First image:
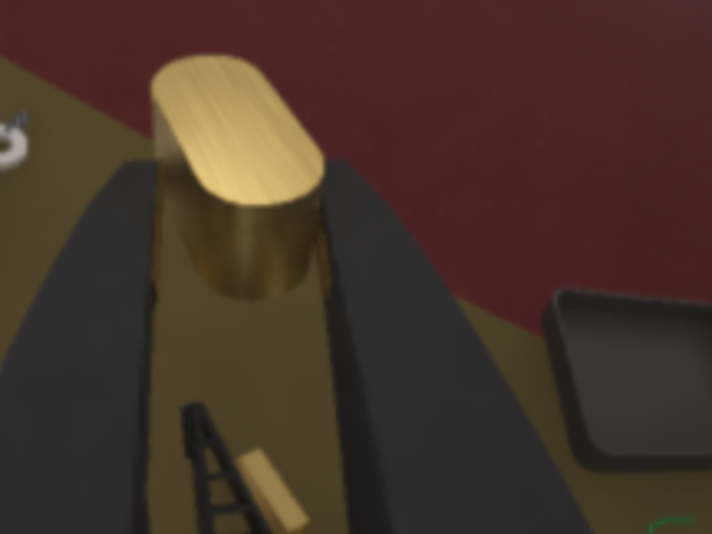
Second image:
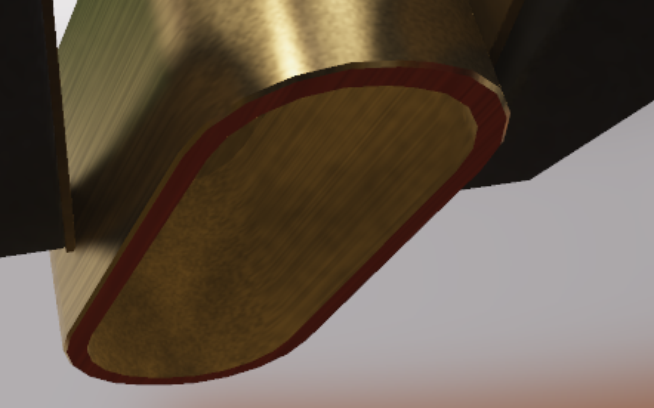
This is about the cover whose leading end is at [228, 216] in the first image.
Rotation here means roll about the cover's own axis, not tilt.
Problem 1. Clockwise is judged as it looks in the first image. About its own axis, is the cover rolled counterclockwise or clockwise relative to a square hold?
Counterclockwise
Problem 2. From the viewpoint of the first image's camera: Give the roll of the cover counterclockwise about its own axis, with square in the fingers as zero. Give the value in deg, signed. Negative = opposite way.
19
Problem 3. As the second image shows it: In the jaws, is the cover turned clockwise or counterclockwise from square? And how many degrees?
Clockwise, 19°
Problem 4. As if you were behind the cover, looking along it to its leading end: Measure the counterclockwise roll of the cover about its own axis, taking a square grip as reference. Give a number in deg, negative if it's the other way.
19
